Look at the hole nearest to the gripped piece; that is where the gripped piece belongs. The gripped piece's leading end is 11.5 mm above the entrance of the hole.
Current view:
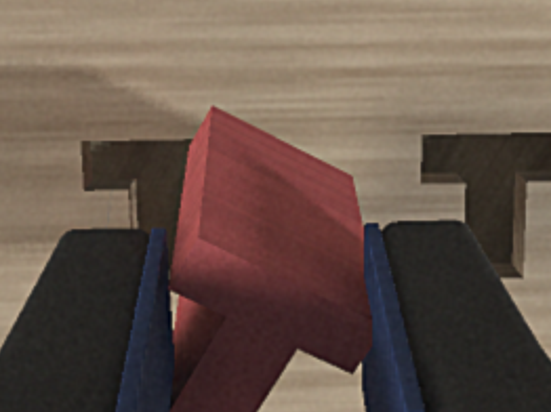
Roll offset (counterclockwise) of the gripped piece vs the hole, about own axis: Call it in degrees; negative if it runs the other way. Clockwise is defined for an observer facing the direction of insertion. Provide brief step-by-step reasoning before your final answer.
Across its tip, its midline runs from [175, 171] to [313, 238]
Matched to the hole, that would run from [167, 207] to [323, 203]
So it's rolled about 30° clockwise
=> -30
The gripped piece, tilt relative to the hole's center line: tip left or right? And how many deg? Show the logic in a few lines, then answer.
Tip at [245, 205]
30 mm back along its center line: [244, 320]
If it were straight, that would be at [238, 269]
The difference has a component of 4.9 px right
At about 9.51 px/mm, that's 4.9 / 9.51 = 0.5 mm
Its back end leans asin(0.5 / 30) = 1° that way, so its tip points left
=> Left, 1 degree
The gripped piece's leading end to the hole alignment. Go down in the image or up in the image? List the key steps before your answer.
Tip at [245, 205], hole at [160, 213]
Gap along the axis ≈ 11.5 mm
Pushed straight in, it lands at [247, 187]
Its miss has a component of 26.5 px up in the image
Scale that way ≈ 6.89 px/mm
Offset = 26.5 / 6.89 = 3.8 mm
=> Down
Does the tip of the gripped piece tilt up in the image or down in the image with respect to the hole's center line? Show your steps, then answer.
Tip at [245, 205]
30 mm back along its center line: [244, 320]
If it were straight, that would be at [238, 269]
The difference has a component of 52.5 px down in the image
At about 9.08 px/mm, that's 52.5 / 9.08 = 5.8 mm
Its back end leans asin(5.8 / 30) = 11° that way, so its tip points up in the image
=> Up
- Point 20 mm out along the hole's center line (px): [143, 251]
